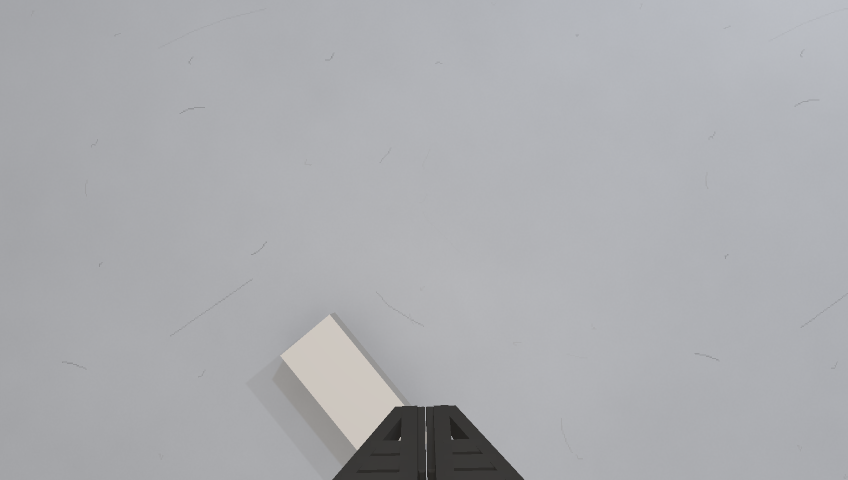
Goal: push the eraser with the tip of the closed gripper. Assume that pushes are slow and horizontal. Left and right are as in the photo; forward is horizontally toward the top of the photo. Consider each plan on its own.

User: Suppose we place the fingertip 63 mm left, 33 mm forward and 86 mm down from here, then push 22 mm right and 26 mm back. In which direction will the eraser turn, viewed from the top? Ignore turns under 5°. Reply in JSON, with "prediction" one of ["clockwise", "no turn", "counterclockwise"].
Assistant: {"prediction": "no turn"}

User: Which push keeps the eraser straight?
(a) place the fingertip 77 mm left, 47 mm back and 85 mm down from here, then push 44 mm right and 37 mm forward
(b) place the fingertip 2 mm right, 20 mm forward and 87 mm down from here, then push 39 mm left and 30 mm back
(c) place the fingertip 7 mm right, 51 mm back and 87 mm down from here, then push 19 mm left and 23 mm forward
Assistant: (c)

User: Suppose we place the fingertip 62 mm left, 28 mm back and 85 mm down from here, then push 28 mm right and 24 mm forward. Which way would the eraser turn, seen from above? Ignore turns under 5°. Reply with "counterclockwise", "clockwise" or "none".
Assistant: clockwise

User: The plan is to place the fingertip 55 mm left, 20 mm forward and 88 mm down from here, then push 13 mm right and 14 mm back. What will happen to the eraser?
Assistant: It slides along with almost no turn.

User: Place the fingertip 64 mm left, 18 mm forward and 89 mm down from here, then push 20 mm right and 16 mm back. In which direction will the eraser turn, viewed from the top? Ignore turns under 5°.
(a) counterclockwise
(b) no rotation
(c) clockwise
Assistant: b
